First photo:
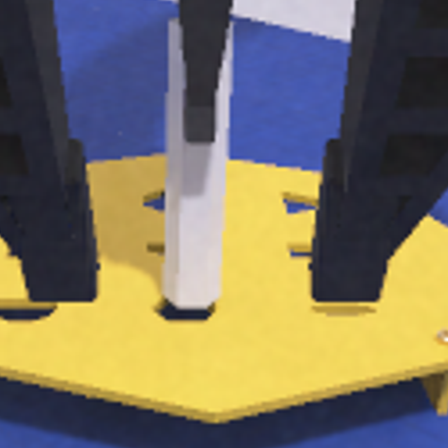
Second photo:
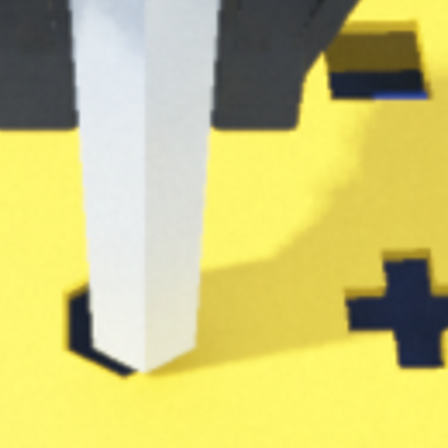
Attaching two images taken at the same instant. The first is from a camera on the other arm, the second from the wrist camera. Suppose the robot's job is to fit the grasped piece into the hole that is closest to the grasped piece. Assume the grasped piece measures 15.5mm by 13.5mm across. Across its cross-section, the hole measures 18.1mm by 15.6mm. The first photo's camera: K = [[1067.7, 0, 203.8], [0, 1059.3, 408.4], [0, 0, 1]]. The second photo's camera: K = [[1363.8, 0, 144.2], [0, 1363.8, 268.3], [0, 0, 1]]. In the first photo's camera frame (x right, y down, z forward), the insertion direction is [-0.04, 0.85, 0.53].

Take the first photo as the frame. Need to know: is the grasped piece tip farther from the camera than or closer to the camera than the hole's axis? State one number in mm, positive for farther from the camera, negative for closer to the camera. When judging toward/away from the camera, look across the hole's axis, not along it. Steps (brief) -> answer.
The first photo: tip at x=191, y=296, hole at x=184, y=308
The second photo: tip at x=144, y=321, hole at x=123, y=317
Let g be the gap along the axis, d the offset away from the first photo's camera, and s the offset to the right in the first photo
s ≈ 1.7 mm
In the first photo it looks 3.3 mm out along the axis: 0.89 g + 0.45 d = 3.3
In the second photo it looks 2.9 mm across the axis (right is positive): 1.0 d - 0.06 s = 2.9
Solving: g = 2.2 mm, d = 3.0 mm
Answer: 3.0
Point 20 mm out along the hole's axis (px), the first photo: x=186, y=240
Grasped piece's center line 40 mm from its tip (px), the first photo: x=196, y=156
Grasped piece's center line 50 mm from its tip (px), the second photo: x=144, y=94
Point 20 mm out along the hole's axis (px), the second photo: x=121, y=241
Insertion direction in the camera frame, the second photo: [0.00, 0.51, 0.86]
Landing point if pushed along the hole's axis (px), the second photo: x=144, y=329
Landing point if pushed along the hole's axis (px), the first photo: x=191, y=303
